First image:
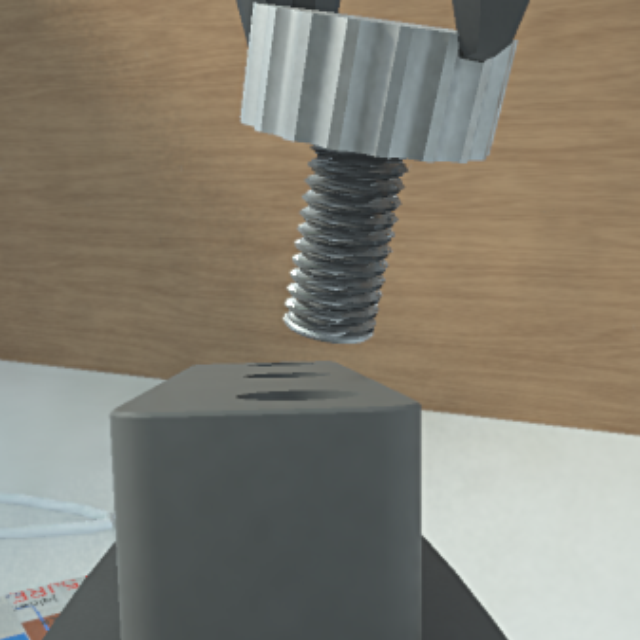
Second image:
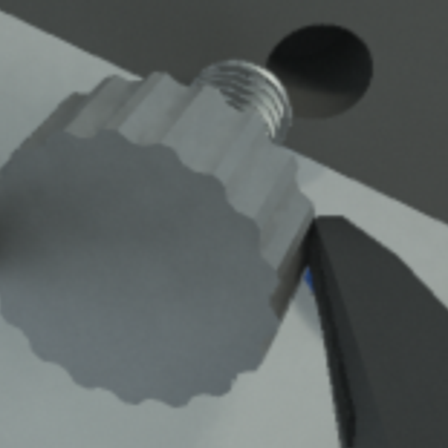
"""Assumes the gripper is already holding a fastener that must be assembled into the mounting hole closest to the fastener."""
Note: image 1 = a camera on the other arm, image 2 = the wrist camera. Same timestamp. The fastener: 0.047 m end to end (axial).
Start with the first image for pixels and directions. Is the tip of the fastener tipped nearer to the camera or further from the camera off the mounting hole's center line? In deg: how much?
Further, 20°
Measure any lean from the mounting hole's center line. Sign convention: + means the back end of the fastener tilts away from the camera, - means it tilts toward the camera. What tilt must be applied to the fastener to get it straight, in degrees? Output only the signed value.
+20
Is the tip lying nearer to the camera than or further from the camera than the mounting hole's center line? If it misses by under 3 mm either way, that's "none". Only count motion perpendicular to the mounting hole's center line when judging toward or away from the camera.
Nearer
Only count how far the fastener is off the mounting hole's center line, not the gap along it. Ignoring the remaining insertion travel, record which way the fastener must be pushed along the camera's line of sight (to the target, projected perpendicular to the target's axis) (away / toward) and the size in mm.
Away, 10 mm
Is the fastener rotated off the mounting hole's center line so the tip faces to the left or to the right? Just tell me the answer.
Left
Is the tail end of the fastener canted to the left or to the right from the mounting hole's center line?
Right
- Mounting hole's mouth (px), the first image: (287, 375)
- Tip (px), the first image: (328, 327)
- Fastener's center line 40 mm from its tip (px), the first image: (374, 75)
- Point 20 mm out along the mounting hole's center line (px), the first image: (285, 264)
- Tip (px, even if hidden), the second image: (240, 106)
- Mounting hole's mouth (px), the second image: (318, 72)
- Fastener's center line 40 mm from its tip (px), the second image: (142, 243)
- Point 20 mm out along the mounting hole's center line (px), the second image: (338, 138)
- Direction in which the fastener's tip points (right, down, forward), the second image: [0.41, -0.45, 0.79]
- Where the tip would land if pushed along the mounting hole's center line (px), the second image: (236, 80)
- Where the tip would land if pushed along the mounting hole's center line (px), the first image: (329, 377)
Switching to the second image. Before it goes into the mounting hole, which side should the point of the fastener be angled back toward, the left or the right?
It should be angled back toward the left.
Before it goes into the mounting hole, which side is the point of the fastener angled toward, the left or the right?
It's angled toward the right.
